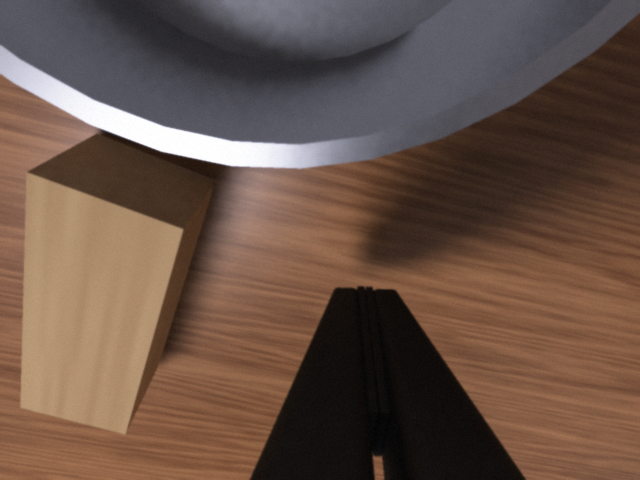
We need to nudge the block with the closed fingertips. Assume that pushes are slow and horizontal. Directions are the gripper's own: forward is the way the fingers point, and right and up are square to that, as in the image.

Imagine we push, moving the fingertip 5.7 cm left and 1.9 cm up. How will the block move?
It slides, and turns counterclockwise by about 30° (seen from above).

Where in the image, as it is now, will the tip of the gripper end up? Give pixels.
(113, 229)

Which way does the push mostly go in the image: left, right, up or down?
left

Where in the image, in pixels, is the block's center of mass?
(112, 300)
